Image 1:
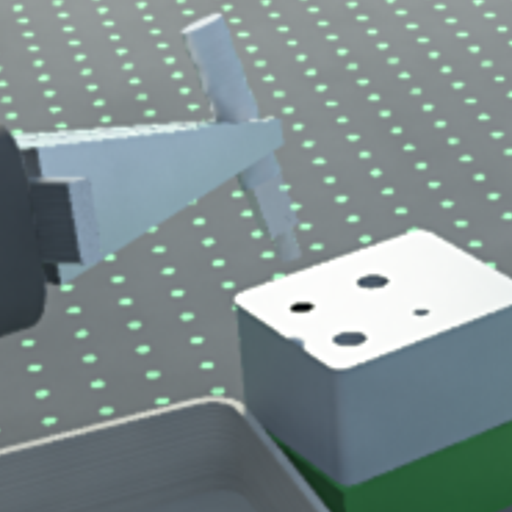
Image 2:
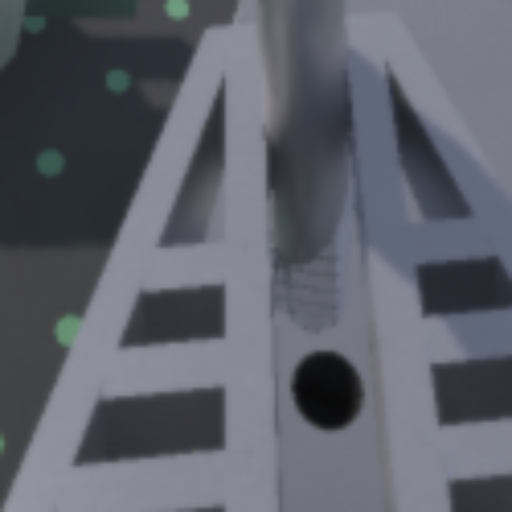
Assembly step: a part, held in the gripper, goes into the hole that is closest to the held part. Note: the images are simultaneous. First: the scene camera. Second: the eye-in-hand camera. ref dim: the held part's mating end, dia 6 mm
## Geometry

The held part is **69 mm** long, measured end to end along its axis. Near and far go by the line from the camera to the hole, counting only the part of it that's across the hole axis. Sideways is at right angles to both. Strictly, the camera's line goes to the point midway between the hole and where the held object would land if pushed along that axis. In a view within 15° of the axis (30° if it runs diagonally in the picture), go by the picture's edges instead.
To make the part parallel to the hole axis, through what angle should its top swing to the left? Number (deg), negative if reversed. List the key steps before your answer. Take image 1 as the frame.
Lower end at (290, 257)
50 mm back along its center line: (226, 89)
If it were straight, that would be at (277, 85)
The difference has a component of 50.8 px to the left
At about 3.84 px/mm, that's 50.8 / 3.84 = 13.2 mm
Its top leans asin(13.2 / 50) = 15° that way, so its lower end points to the right
Answer: -15
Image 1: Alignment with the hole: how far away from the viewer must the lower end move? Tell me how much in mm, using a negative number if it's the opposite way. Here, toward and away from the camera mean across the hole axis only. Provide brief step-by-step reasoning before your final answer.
Image 1: lower end at (290, 257), hole at (302, 307)
Image 2: lower end at (315, 298), hole at (327, 389)
Let g be the gap along the axis, d the offset away from image 1's camera, and s the offset to the right in image 1
s ≈ -2.0 mm
In image 1 it looks 13.8 mm out along the axis: 0.88 g + 0.47 d = 13.8
In image 2 it looks -4.4 mm across the axis (right is positive): -0.96 d + 0.27 s = -4.4
Solving: g = 13.5 mm, d = 4.0 mm
Answer: -4.0
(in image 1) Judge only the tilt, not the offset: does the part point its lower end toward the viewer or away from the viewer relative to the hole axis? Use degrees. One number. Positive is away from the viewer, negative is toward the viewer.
-5
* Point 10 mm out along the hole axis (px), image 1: (299, 274)
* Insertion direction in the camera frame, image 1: [0.04, 0.88, 0.47]
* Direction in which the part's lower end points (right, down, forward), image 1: [0.31, 0.87, 0.39]
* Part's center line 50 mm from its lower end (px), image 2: (303, 24)
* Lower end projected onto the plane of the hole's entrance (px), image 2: (285, 373)
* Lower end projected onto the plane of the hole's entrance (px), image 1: (294, 301)
